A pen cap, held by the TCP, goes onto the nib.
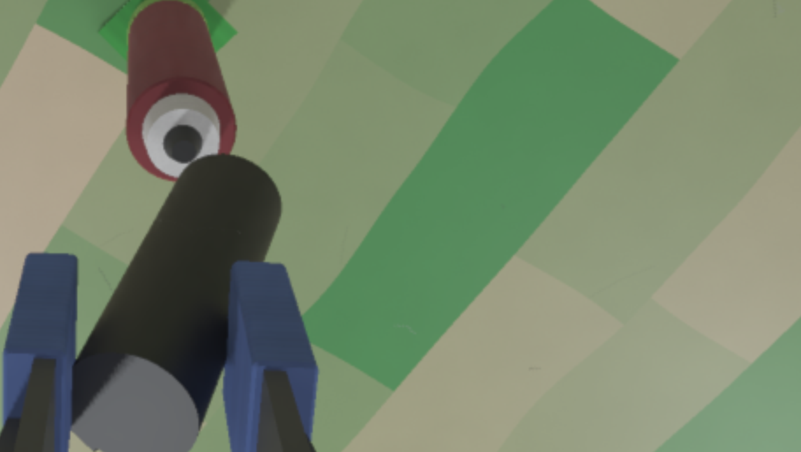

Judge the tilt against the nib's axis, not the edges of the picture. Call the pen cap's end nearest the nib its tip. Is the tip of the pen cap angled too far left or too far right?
Too far right
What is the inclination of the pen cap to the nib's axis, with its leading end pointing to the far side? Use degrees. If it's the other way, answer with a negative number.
-7
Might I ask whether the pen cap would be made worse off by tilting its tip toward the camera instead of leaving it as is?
Yes
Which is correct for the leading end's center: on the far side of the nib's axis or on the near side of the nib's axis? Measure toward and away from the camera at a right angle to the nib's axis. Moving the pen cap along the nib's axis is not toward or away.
Far side
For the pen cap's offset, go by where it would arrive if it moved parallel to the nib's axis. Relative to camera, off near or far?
Far
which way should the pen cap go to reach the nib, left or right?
left
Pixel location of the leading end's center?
(227, 200)
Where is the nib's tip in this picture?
(184, 152)
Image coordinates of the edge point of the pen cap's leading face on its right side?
(281, 200)
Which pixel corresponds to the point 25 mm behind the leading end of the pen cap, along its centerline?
(191, 278)
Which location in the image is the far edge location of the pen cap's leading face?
(238, 246)
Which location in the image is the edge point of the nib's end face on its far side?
(186, 163)
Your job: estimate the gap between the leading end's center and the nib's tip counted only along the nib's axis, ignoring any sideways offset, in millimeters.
16.8
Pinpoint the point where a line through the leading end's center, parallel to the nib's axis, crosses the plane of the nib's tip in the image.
(220, 169)
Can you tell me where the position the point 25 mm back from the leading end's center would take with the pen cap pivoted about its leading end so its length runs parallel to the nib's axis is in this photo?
(240, 257)
